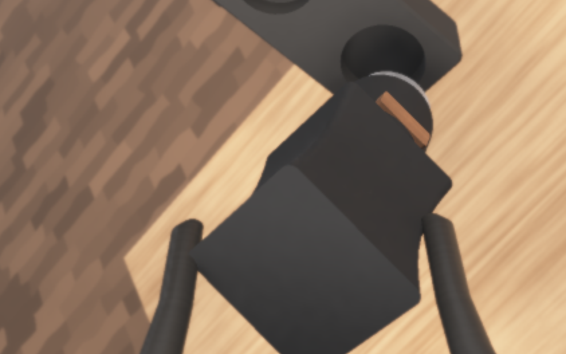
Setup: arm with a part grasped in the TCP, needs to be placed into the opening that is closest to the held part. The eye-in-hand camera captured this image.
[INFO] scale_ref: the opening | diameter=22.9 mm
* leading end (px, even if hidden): (389, 110)
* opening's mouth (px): (382, 62)
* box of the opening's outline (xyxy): [340, 25, 425, 98]
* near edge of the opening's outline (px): (382, 24)
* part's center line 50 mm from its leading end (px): (339, 202)
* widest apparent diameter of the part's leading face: 80 px
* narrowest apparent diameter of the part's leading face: 72 px
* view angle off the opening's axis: 29°
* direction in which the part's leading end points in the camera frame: [0.31, -0.30, 0.90]
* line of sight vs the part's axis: 25°
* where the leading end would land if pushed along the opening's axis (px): (389, 81)
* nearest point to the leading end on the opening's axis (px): (382, 90)

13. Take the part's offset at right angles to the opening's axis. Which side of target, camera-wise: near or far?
Far.

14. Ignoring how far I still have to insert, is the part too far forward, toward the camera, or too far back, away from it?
It's too far back.

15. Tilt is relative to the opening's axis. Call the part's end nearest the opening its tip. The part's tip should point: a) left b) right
a

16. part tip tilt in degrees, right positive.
12

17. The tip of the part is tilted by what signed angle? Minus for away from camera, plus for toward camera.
-11°

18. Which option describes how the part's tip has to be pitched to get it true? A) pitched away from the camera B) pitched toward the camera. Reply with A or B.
B

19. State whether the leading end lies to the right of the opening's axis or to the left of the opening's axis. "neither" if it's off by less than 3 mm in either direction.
neither
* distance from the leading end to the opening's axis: 6.1 mm
